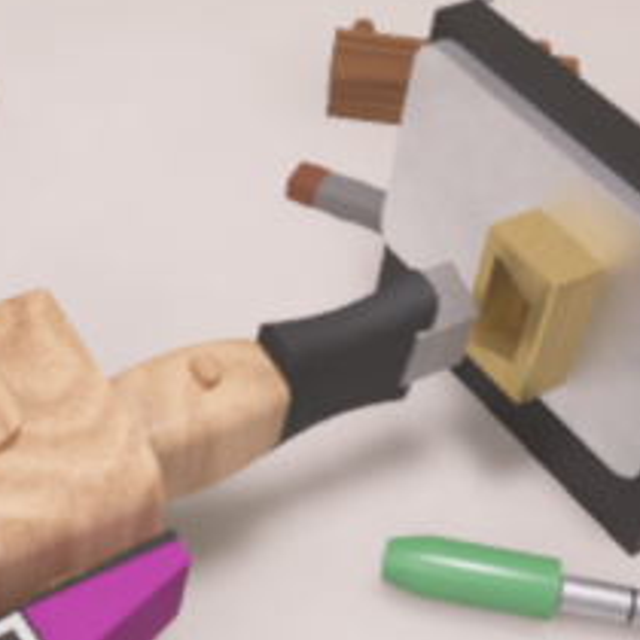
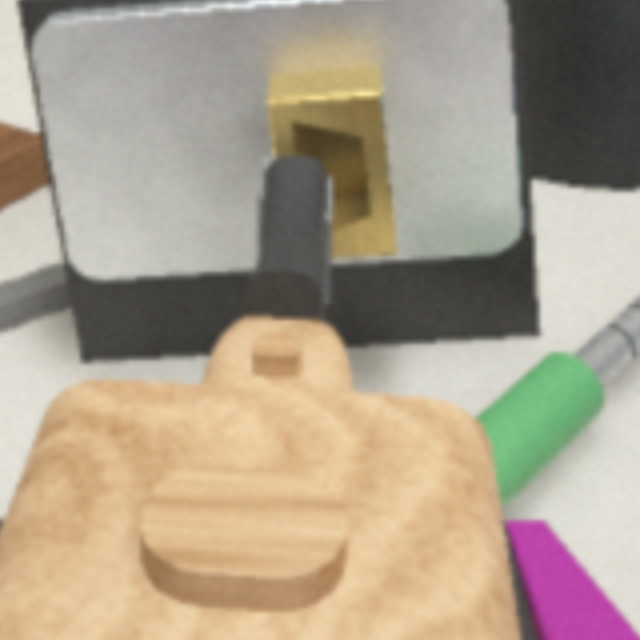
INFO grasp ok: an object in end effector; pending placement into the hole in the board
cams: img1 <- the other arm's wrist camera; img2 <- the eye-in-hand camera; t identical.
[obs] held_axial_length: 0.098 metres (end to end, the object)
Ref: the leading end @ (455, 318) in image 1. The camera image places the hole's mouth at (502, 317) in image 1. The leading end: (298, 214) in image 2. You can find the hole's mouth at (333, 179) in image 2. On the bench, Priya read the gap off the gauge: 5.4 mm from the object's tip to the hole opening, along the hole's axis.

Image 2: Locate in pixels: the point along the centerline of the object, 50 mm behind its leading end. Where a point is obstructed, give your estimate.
(276, 442)
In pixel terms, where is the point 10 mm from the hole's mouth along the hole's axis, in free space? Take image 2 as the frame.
(332, 211)
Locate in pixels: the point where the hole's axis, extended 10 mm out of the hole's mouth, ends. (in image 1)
(456, 335)
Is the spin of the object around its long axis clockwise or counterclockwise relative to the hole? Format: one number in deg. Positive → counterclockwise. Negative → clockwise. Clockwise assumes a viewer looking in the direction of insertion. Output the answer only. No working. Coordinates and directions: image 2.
-7
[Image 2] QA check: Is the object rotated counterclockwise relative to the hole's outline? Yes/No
No
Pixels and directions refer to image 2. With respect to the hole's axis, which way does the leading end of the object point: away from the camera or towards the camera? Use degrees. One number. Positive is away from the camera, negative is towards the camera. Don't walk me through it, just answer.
-1
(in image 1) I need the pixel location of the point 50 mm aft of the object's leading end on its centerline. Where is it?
(203, 415)
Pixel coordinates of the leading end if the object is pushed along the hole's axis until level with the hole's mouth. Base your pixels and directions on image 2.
(299, 197)
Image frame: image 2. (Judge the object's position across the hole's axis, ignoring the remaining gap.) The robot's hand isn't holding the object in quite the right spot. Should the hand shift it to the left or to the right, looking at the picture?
It should shift it to the right.
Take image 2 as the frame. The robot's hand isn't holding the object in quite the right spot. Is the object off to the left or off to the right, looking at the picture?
It's off to the left.
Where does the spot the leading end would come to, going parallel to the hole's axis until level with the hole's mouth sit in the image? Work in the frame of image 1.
(479, 309)
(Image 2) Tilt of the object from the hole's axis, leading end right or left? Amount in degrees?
Right, 1 degree
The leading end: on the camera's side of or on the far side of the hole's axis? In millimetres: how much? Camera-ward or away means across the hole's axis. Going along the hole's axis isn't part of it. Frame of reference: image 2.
Far side, 3 mm
